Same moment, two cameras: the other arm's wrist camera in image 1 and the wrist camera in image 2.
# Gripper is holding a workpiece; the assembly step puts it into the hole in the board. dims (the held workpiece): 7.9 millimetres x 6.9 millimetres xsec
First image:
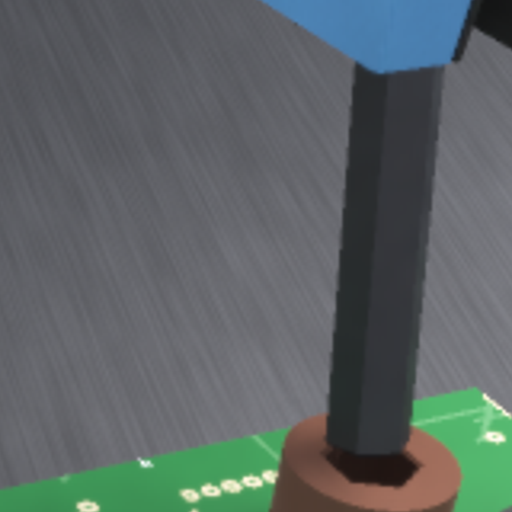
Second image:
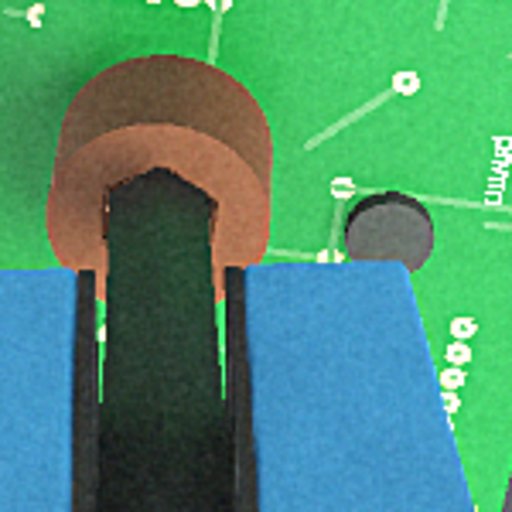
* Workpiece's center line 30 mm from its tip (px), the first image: (394, 121)
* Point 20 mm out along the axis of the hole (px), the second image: (140, 382)
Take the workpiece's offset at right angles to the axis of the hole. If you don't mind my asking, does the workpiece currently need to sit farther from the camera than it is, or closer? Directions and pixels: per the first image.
closer
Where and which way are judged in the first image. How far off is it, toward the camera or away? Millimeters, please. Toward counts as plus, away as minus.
-0.8 mm
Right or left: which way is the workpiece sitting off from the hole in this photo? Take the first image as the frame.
left
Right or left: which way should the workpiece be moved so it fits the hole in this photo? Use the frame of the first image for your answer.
right
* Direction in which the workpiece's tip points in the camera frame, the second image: [-0.01, -0.31, 0.95]
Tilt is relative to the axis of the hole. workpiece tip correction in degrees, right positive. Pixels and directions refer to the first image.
-8
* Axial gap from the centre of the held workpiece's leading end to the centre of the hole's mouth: 0.9 mm
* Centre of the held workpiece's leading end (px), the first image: (367, 445)
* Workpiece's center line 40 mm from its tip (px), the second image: (163, 440)
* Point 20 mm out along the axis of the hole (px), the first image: (417, 268)
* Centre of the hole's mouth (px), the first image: (372, 459)
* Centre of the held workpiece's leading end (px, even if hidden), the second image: (158, 216)
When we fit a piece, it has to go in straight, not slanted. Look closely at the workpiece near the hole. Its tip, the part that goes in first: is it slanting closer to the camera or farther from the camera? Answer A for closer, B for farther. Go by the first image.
A
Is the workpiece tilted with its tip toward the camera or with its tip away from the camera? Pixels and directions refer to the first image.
It's tilted 11° with its tip toward the camera.
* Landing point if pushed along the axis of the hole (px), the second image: (159, 209)
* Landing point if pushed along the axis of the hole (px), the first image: (365, 453)
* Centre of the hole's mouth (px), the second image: (157, 222)
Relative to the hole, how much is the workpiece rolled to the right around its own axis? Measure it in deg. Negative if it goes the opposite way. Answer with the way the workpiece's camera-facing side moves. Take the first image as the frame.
8
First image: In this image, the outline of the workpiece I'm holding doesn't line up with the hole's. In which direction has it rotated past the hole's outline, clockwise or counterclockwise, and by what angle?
Counterclockwise, 8°.
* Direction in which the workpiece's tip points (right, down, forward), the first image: [0.00, 0.94, 0.34]
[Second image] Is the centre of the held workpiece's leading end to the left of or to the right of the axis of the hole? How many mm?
0.0 mm
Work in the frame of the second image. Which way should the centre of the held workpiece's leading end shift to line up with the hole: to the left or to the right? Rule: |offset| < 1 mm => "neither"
neither
